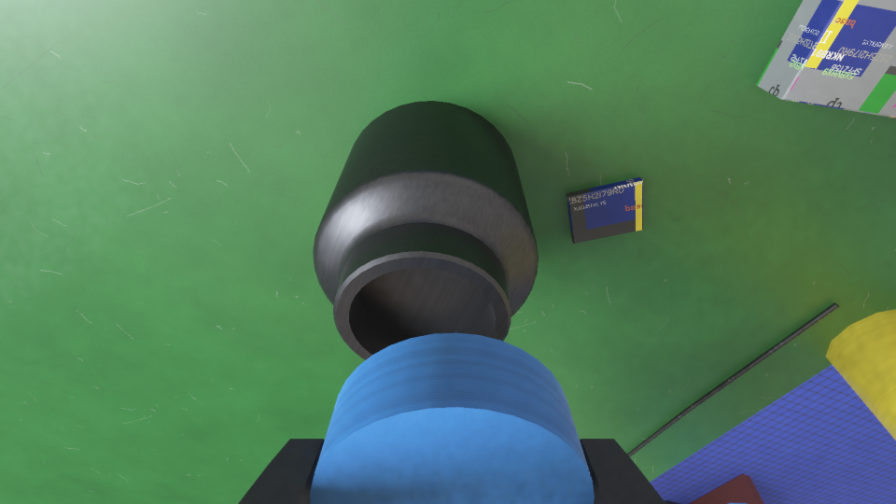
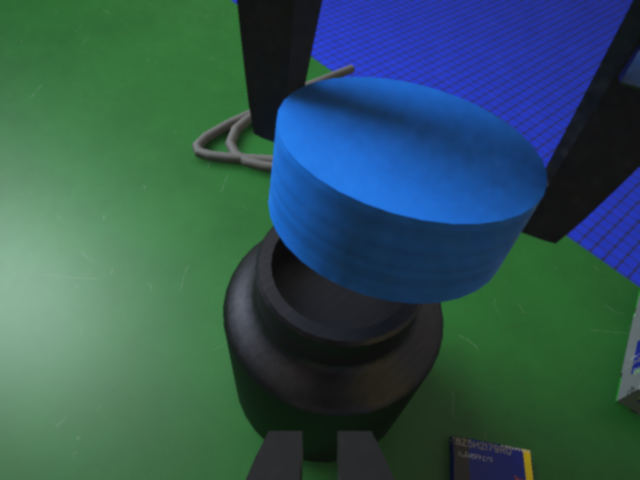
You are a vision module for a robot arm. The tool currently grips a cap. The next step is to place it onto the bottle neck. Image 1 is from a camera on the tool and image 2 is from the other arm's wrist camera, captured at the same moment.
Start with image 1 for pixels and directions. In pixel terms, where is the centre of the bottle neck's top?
(422, 323)

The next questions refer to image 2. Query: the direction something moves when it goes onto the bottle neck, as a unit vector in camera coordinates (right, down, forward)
[-0.08, 0.61, 0.79]

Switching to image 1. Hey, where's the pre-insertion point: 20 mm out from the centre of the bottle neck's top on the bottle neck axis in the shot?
(418, 379)

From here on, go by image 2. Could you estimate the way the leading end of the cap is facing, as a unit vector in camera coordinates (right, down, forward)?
[-0.15, 0.73, 0.67]

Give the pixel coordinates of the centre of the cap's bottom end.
(386, 212)

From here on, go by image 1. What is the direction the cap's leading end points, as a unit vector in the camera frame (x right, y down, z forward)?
[0.00, -0.45, 0.89]

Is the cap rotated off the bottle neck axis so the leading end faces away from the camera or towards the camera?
away

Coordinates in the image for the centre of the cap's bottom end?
(451, 426)

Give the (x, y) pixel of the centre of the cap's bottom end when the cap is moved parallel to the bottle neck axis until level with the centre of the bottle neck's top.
(451, 330)

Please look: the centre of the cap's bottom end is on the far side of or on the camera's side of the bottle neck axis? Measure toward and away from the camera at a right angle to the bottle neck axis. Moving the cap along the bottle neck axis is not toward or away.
far side

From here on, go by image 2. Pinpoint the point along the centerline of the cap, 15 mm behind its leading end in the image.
(403, 160)

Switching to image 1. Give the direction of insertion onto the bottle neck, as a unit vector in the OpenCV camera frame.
[0.00, -0.61, 0.79]

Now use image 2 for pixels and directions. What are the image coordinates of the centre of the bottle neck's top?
(342, 264)

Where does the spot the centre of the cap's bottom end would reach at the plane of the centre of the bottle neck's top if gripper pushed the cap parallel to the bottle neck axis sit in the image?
(366, 281)

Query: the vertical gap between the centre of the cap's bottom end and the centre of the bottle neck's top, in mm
32

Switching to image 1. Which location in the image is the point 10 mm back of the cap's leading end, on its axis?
(451, 461)
